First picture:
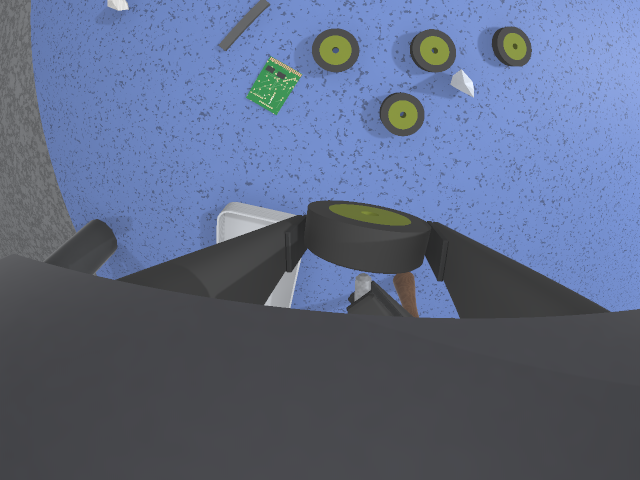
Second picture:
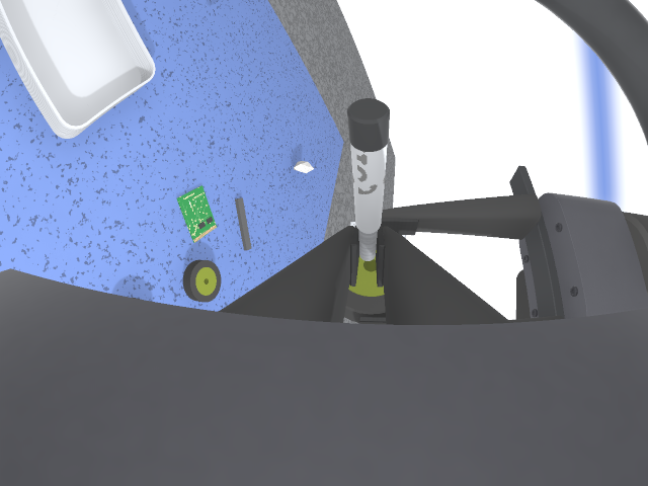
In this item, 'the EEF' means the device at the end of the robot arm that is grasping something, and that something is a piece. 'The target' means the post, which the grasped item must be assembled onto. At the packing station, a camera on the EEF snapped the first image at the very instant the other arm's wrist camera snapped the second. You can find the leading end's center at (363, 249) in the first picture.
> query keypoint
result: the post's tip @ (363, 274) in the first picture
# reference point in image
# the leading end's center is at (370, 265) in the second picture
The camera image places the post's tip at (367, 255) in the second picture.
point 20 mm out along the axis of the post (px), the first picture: (365, 227)
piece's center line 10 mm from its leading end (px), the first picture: (368, 224)
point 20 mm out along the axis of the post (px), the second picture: (366, 272)
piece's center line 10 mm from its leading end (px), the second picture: (370, 275)
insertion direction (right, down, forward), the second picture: [-0.11, -0.44, -0.89]
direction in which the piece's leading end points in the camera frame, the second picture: [-0.09, -0.56, -0.83]
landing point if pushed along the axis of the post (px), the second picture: (371, 254)
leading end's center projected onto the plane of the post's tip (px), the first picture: (362, 276)
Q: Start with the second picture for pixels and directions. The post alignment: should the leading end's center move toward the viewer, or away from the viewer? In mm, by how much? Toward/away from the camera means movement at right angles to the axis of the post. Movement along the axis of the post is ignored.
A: toward, 0.4 mm
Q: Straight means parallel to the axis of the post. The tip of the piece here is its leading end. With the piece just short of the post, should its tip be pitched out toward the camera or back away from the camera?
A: Out toward the camera
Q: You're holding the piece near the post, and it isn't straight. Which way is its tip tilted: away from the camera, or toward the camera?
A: away
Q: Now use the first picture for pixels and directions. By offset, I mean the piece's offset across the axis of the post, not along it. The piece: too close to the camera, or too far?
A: Too close
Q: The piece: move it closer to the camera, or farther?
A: Farther
